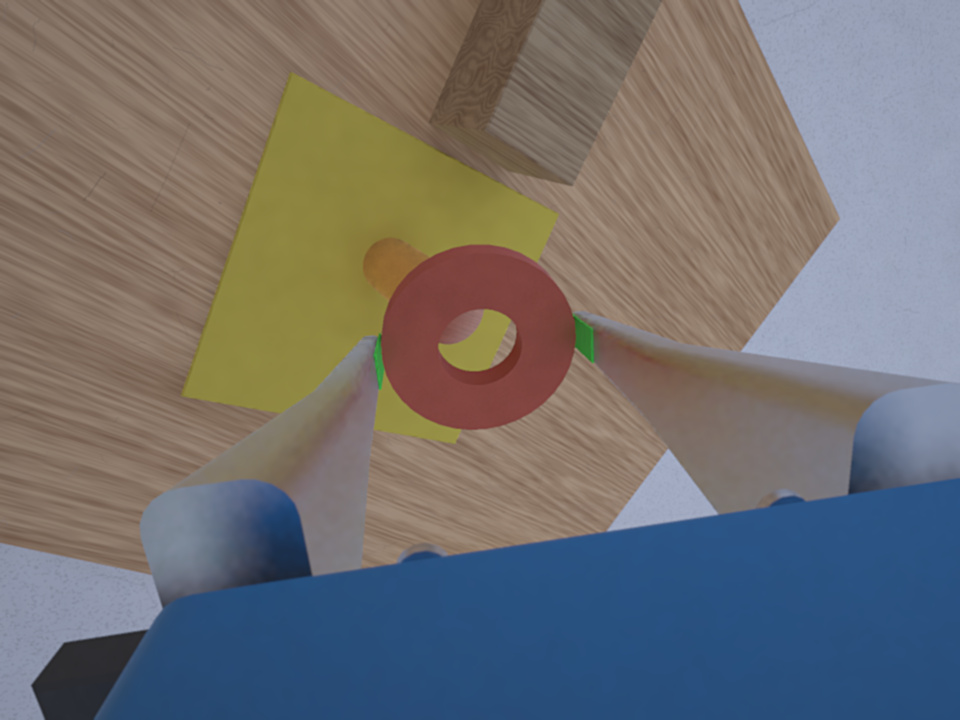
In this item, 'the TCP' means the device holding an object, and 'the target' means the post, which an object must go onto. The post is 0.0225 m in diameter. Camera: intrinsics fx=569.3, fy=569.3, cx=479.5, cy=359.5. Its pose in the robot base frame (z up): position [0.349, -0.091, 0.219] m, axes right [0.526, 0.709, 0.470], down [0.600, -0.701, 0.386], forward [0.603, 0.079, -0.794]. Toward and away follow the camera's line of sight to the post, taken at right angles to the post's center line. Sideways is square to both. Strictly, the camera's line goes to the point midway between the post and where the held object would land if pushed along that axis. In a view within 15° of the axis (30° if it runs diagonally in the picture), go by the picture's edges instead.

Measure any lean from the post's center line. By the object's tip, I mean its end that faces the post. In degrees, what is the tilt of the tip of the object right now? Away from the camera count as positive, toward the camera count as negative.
+14.3°
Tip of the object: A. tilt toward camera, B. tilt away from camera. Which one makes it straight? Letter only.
A
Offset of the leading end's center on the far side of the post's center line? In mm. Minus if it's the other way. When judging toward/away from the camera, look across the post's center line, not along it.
-1.2
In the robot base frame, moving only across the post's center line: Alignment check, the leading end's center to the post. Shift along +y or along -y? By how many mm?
1.7 mm +y
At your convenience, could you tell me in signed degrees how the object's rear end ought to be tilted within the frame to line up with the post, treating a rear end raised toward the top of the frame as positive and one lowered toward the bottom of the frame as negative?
+14.9°
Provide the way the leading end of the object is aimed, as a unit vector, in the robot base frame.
[0.19, 0.30, -0.94]
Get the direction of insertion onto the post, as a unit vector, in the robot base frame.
[0.00, 0.00, -1.00]
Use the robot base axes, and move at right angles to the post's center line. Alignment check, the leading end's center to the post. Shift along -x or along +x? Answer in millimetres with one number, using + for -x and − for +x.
-0.9
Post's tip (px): (453, 312)
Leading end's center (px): (476, 335)
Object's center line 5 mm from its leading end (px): (478, 342)
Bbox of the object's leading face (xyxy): [381, 244, 566, 414]
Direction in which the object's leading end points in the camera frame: [-0.13, -0.46, 0.88]
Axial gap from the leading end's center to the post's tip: 19.8 mm
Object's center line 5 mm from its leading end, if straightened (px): (484, 341)
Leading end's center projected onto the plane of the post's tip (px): (447, 313)
